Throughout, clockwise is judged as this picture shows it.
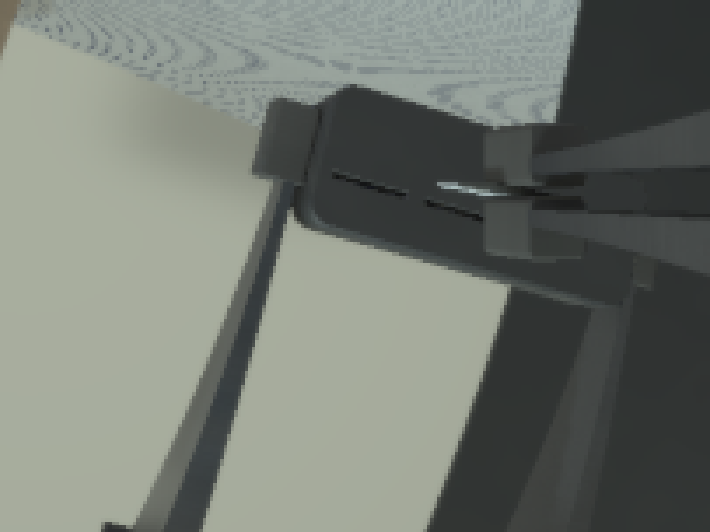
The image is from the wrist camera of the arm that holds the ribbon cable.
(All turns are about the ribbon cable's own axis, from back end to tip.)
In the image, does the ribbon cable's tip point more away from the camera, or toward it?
away
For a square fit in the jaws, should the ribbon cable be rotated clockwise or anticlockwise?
anticlockwise
